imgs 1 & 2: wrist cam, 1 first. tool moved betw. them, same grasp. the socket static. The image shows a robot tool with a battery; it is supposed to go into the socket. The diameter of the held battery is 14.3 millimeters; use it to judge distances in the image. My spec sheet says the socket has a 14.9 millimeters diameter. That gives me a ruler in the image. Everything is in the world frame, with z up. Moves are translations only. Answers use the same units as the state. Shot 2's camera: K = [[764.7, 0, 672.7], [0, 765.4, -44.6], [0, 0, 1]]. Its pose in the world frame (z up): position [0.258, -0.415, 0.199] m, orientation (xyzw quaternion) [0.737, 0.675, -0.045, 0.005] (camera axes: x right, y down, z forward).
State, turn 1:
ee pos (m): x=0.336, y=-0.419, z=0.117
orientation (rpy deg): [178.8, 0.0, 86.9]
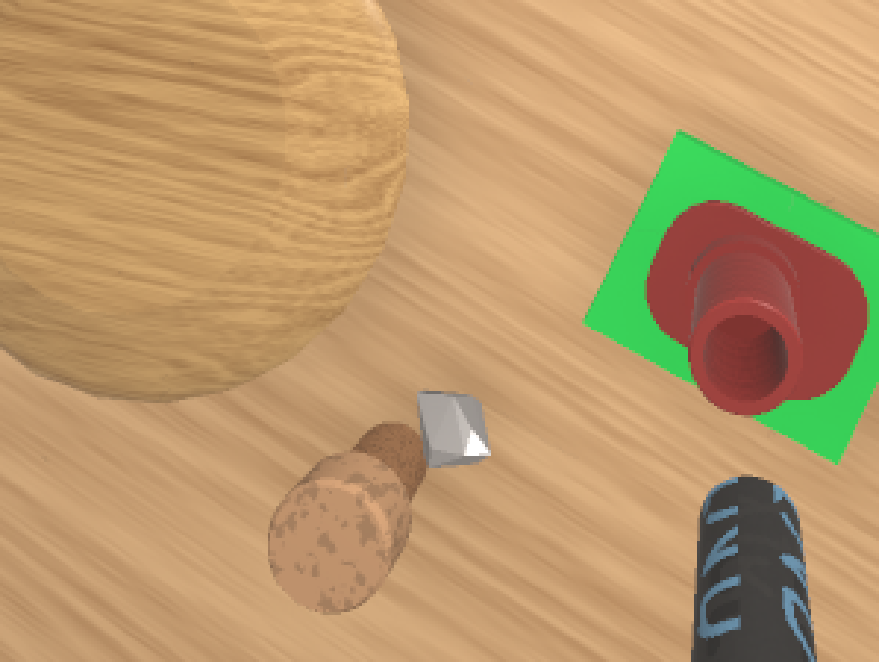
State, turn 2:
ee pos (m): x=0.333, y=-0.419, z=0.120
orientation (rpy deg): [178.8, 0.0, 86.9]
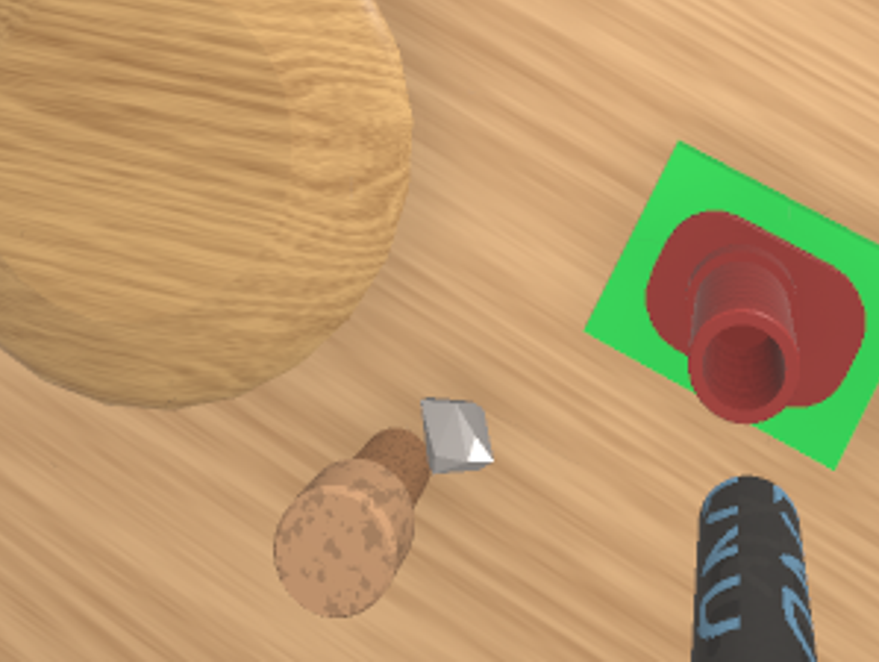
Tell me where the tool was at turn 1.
x=0.336, y=-0.419, z=0.117
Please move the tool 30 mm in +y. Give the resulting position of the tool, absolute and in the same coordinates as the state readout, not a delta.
x=0.333, y=-0.389, z=0.120
